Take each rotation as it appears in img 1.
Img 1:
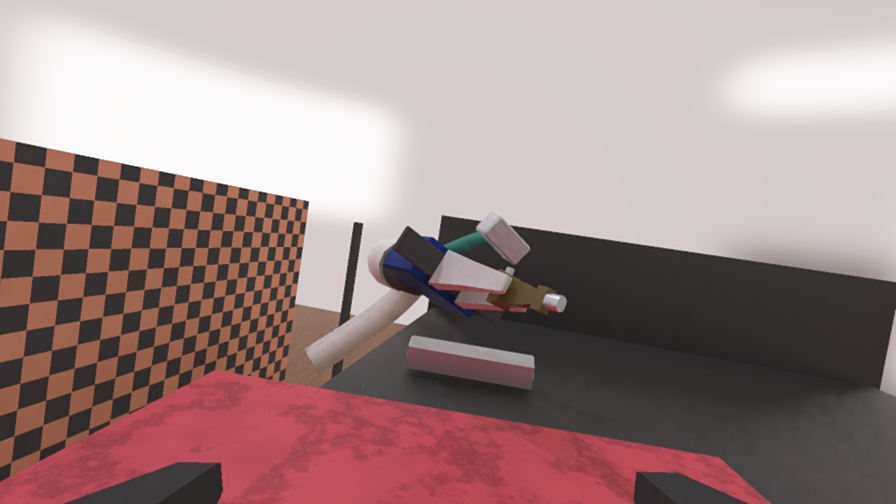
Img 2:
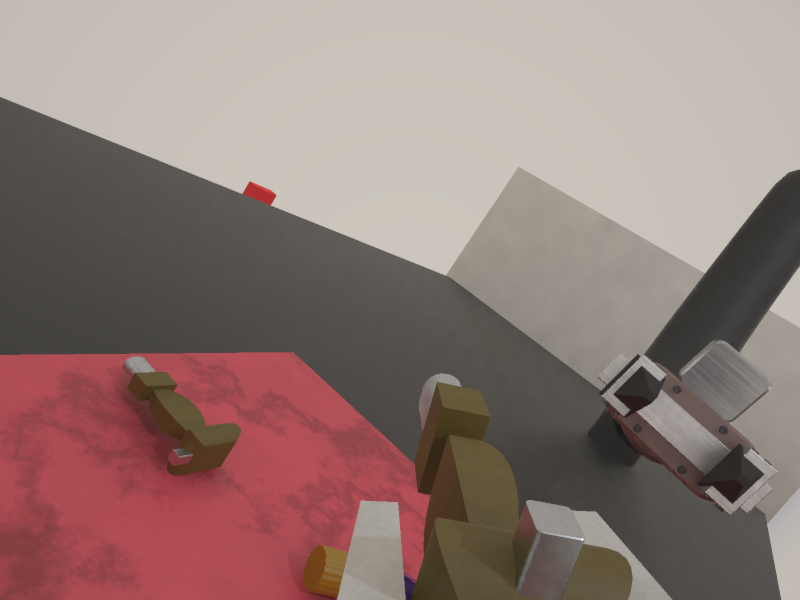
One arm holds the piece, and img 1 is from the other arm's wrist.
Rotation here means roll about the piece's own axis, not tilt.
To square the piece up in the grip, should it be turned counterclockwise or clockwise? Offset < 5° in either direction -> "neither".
Clockwise

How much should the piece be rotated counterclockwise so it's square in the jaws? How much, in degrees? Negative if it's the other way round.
-9
